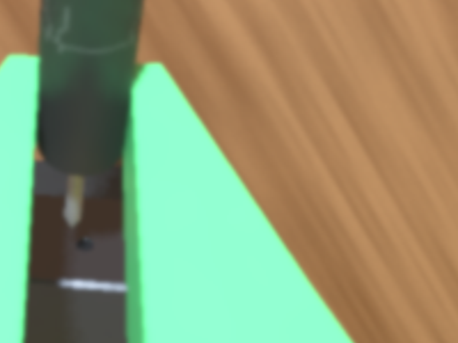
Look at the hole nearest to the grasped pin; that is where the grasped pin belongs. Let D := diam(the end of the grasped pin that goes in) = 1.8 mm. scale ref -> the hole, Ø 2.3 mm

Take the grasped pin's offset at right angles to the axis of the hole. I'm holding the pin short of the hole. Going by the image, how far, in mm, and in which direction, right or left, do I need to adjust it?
1.7 mm, right
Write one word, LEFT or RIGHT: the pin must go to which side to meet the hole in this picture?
RIGHT
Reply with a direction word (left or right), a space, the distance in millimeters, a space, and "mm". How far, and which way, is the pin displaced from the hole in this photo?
left 1.7 mm
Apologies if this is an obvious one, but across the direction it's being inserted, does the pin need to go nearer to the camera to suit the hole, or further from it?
further
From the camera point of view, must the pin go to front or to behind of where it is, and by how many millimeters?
To behind, 6.1 mm
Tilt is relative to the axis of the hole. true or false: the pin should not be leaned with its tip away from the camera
true
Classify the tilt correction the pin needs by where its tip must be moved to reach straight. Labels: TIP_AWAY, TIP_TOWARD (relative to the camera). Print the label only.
TIP_TOWARD
